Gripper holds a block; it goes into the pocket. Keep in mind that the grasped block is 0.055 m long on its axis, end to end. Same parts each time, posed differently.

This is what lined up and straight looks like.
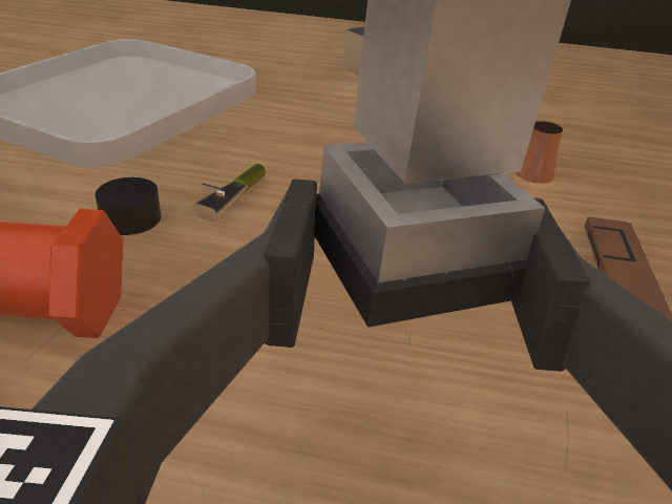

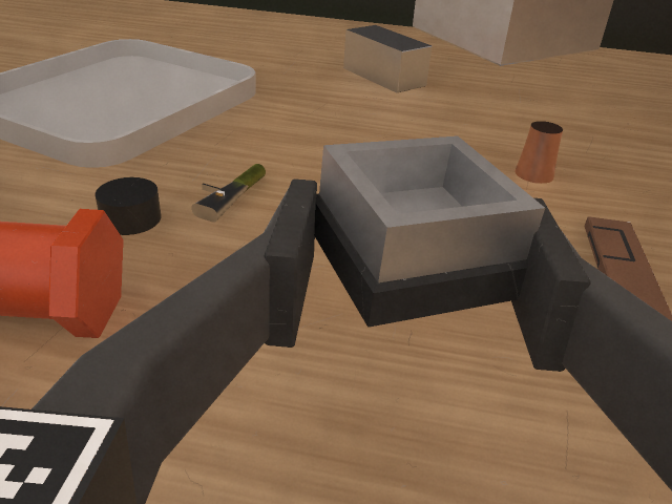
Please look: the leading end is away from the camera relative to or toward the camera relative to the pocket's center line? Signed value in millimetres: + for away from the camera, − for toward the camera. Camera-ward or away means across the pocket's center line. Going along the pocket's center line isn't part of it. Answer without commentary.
9.9
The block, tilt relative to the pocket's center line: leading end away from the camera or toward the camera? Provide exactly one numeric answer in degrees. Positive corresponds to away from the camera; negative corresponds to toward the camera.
1
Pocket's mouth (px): (427, 174)
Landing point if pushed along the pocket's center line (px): (472, 164)
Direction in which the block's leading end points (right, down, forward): [-0.06, 0.83, 0.56]

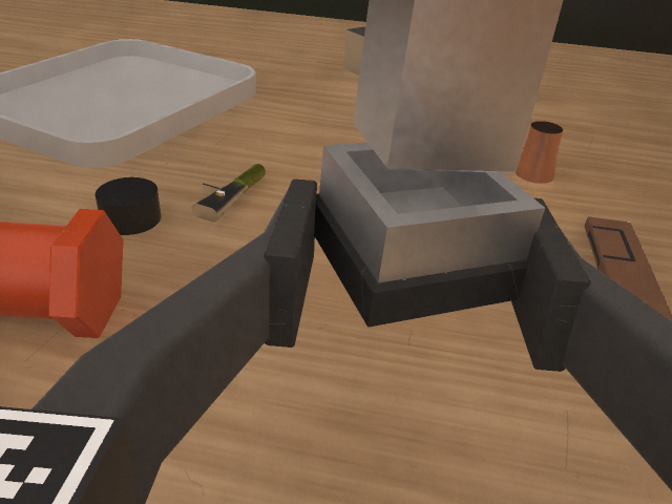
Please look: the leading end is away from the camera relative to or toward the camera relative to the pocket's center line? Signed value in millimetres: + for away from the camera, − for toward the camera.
-2.9
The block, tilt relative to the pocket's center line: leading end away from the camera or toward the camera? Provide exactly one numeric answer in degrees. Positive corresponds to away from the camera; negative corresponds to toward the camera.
-6
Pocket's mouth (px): (427, 174)
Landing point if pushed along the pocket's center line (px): (422, 179)
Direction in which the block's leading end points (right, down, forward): [-0.12, 0.88, 0.47]

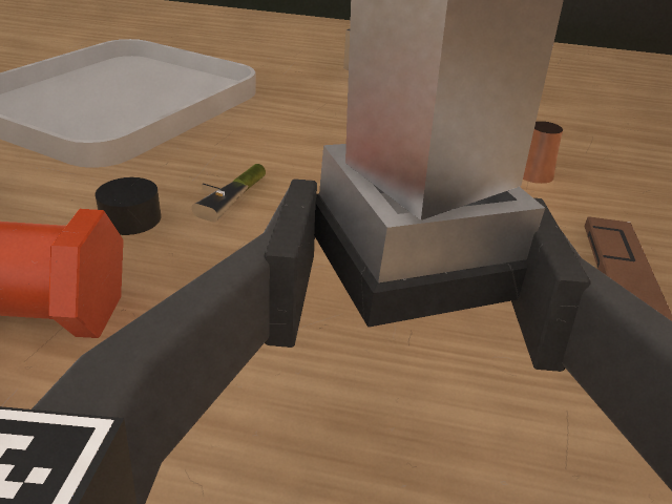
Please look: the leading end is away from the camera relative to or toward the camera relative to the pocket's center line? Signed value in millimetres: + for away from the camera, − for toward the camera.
-3.0
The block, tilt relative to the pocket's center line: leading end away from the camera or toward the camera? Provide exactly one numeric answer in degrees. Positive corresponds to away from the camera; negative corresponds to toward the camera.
2
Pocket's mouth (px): (427, 174)
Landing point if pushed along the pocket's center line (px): (429, 181)
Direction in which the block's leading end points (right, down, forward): [-0.02, 0.82, 0.57]

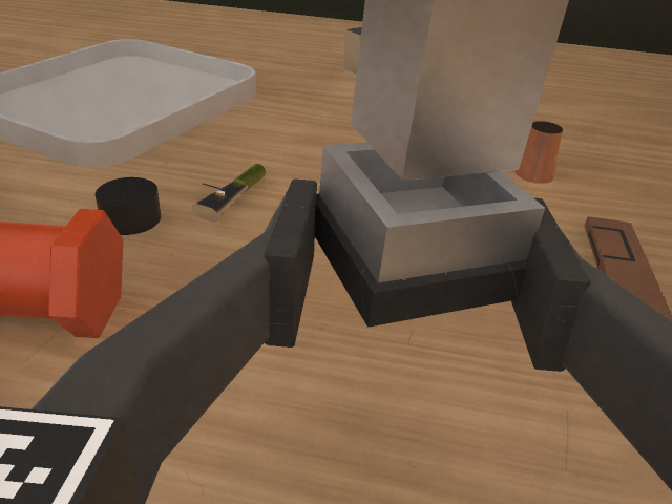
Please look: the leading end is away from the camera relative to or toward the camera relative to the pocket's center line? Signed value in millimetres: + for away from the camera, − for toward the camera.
-0.4
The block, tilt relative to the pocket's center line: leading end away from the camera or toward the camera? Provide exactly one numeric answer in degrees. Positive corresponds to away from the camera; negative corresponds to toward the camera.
0
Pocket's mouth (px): (427, 174)
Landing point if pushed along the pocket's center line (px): (425, 175)
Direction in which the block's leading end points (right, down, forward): [-0.10, 0.83, 0.55]
